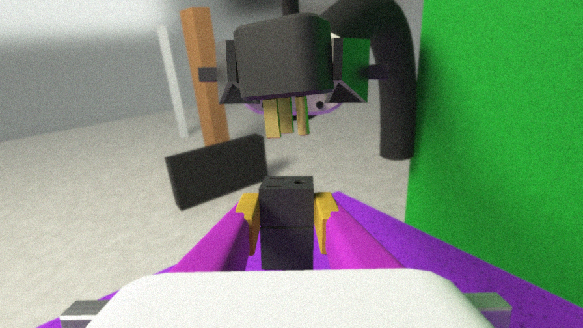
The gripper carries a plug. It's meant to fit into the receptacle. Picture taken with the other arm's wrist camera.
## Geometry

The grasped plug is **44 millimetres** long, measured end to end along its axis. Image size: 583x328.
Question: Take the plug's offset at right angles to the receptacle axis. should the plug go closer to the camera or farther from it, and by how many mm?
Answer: farther from the camera, 5.3 mm

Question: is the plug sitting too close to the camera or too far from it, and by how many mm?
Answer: too close to the camera, 5.3 mm

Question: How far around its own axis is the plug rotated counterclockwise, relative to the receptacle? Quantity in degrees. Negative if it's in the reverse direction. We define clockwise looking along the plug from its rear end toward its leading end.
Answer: -22

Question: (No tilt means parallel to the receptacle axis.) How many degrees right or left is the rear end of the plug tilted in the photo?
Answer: 5° left.

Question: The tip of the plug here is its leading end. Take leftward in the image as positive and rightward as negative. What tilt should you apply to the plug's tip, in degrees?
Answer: 5°
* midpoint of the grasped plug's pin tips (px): (291, 135)
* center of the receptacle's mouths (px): (287, 182)
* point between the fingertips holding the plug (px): (284, 60)
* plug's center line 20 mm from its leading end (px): (287, 87)
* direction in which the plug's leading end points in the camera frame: [0.09, 0.97, 0.23]
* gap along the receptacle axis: 22.4 mm
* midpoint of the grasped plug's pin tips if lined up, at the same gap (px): (286, 133)
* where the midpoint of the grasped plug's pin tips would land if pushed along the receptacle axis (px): (292, 185)
